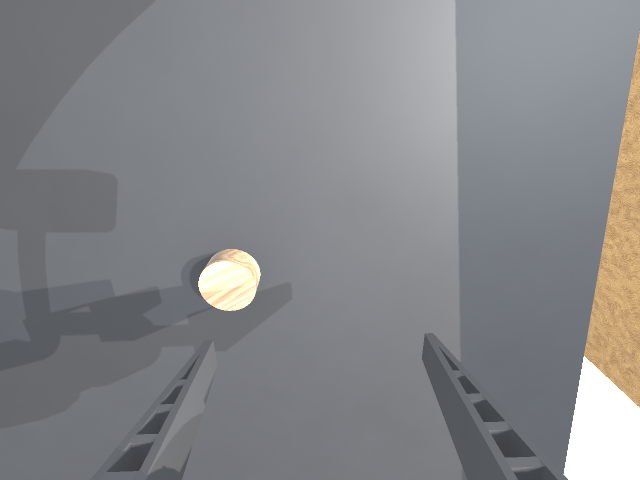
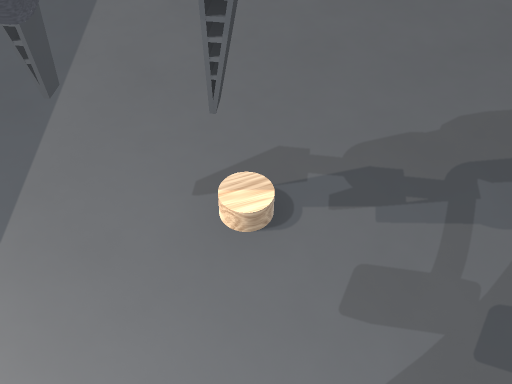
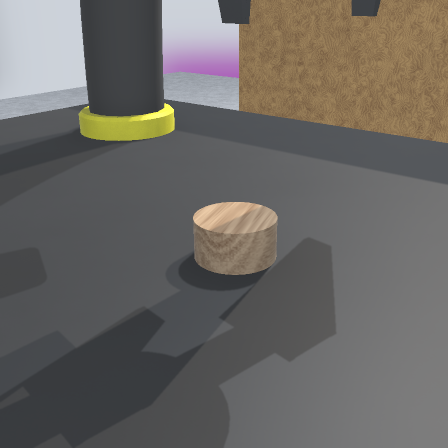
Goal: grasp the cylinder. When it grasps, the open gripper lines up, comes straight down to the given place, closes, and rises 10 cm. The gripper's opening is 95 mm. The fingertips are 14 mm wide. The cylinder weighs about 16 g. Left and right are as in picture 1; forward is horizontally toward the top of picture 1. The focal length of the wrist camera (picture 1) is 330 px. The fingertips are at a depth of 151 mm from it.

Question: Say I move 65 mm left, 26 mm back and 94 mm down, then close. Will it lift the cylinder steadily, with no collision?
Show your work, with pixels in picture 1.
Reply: Open fingertips: [166, 292] and [294, 289]
Their height above the table: 14 mm
Way in: clear.
The fingers overlap it by 7 mm from their tips.
Width at the pads: 40 mm
Once gripped, the pads press on it head-on.
Weight: about 16 g
Center of mass: [230, 279], 8 mm horizontally from the middle of where it's gripped
The pads can hold that.
Answer: Yes

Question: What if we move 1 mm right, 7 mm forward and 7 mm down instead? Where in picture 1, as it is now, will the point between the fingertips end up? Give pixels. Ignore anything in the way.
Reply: [320, 327]

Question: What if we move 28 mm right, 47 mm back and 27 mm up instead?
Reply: [384, 475]

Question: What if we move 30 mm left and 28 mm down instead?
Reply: [261, 314]
